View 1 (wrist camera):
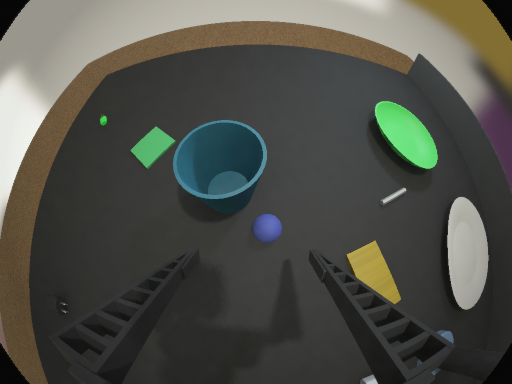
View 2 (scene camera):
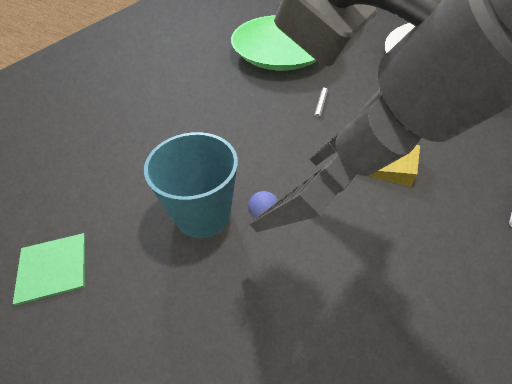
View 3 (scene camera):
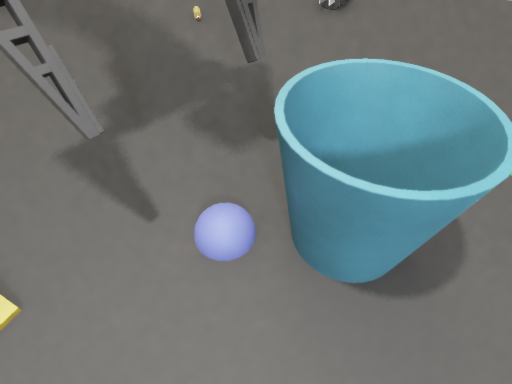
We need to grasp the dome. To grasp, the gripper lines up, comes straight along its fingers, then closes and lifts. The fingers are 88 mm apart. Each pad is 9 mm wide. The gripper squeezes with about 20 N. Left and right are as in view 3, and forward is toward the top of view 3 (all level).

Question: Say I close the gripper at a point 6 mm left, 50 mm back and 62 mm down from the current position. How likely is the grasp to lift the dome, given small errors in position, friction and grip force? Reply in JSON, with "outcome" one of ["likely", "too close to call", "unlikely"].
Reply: {"outcome": "too close to call"}
